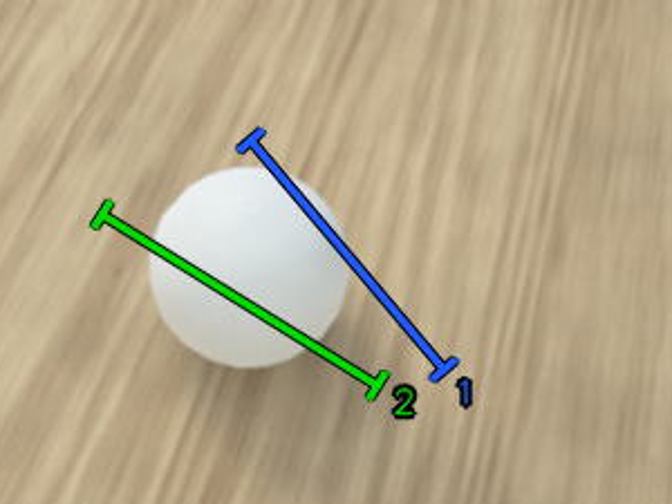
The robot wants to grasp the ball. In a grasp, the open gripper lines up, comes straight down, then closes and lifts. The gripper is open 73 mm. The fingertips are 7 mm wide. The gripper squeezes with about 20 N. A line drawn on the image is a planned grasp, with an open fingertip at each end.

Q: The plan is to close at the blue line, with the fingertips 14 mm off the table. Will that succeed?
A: No
